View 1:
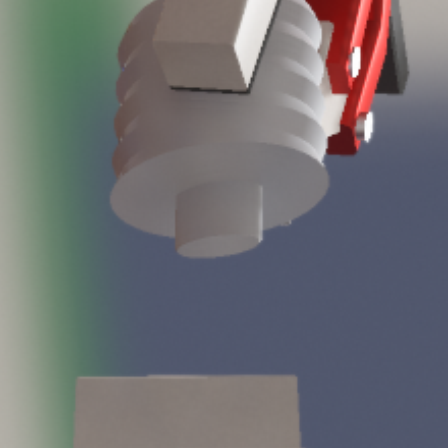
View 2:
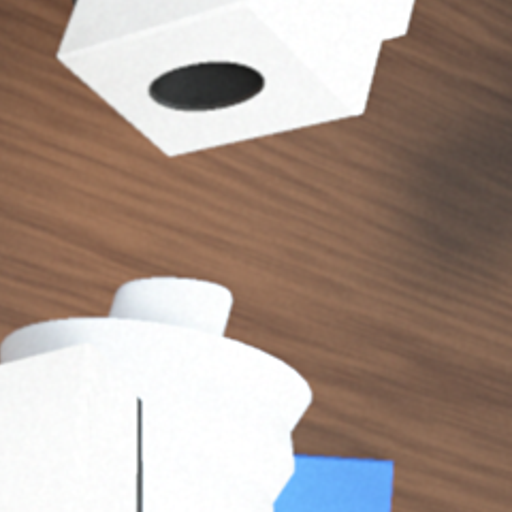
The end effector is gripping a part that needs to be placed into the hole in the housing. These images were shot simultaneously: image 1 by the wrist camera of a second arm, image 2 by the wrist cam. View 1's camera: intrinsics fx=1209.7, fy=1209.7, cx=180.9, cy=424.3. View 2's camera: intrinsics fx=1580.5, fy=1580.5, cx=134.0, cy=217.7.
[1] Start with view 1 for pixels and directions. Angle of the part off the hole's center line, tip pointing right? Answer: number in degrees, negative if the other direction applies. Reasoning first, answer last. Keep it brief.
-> Tip at (218, 246)
20 mm back along its center line: (218, 123)
If it were straight, that would be at (215, 122)
The difference has a component of 2.7 px right
At about 7.46 px/mm, that's 2.7 / 7.46 = 0.4 mm
Its back end leans asin(0.4 / 20) = 1° that way, so its tip points left
Answer: -1
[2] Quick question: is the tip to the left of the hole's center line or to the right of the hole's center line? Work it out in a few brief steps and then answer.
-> Tip at (218, 246), hole at (186, 410)
Gap along the axis ≈ 23.4 mm
Pushed straight in, it lands at (221, 410)
Its miss has a component of 35.0 px right
Scale that way ≈ 8.47 px/mm
Offset = 35.0 / 8.47 = 4.1 mm
Answer: Right
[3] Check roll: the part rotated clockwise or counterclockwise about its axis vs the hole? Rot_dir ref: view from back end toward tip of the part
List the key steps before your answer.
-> Across its tip, its midline runs from (178, 252) to (258, 240)
Matched to the hole, that would run from (176, 246) to (259, 246)
So it's rolled about 15° clockwise
Answer: Clockwise
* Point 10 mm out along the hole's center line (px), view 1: (186, 337)
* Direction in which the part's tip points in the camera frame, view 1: [-0.01, 0.89, -0.45]
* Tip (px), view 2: (174, 291)
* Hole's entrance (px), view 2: (205, 87)
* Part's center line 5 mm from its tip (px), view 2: (159, 341)
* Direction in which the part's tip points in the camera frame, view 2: [0.26, -0.84, 0.48]
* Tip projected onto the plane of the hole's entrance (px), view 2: (238, 78)
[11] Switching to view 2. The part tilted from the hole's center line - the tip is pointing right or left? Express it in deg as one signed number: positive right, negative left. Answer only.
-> 0
